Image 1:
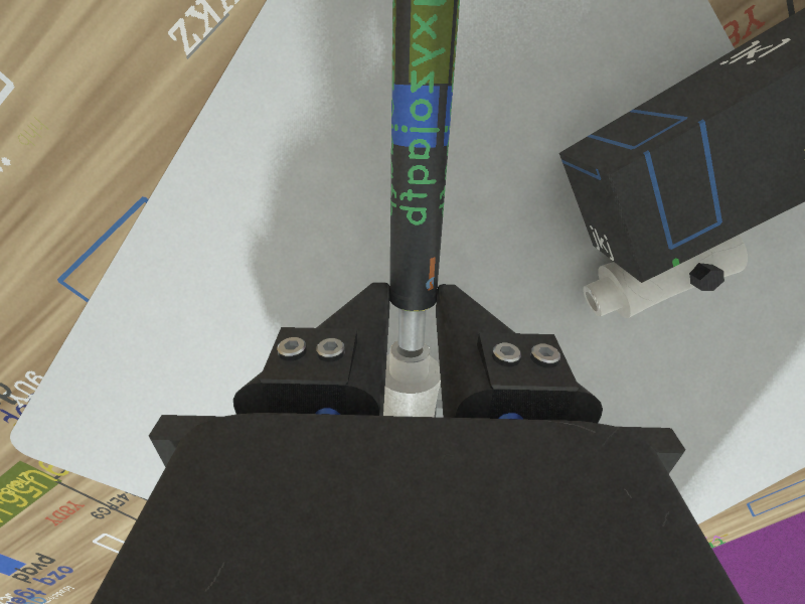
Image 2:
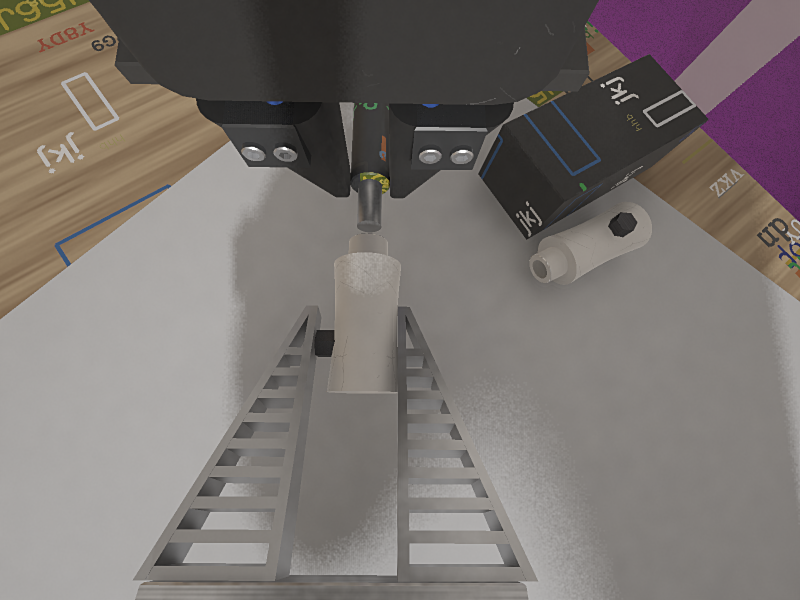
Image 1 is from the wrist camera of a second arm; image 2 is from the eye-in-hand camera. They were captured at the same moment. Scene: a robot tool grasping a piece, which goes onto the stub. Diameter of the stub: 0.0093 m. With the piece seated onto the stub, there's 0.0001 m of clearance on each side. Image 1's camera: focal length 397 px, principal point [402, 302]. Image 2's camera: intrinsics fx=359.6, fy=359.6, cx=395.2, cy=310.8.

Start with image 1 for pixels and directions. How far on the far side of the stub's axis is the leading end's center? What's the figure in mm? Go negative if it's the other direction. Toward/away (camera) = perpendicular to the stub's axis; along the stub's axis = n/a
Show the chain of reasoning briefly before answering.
Image 1: leading end at [410, 349], stub at [411, 342]
Image 2: leading end at [368, 241], stub at [369, 226]
Let g be the gap along the axis, d the offset away from image 1's camera, and s the offset to the right in image 1
s ≈ -0.3 mm
In image 1 it looks 2.4 mm out along the axis: 0.81 g - 0.59 d = 2.4
In image 2 it looks 5.7 mm out along the axis: 0.88 g + 0.47 d - 0.05 s = 5.7
Solving: g = 5.0 mm, d = 2.8 mm
=> 2.8

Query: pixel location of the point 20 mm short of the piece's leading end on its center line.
[408, 390]

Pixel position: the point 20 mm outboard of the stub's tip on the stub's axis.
[409, 385]

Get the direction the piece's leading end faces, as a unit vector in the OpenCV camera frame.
[0.03, -0.86, -0.50]

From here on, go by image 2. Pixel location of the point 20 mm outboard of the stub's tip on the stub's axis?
[367, 276]

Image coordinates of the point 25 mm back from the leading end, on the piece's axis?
[366, 304]

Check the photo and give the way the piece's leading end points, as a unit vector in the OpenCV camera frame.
[0.01, -0.97, 0.26]

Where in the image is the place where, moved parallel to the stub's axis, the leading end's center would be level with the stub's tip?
[369, 230]

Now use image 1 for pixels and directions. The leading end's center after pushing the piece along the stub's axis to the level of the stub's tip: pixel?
[410, 338]

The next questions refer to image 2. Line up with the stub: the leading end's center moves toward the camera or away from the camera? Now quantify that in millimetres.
2.8 mm toward

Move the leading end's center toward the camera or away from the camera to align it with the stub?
Toward
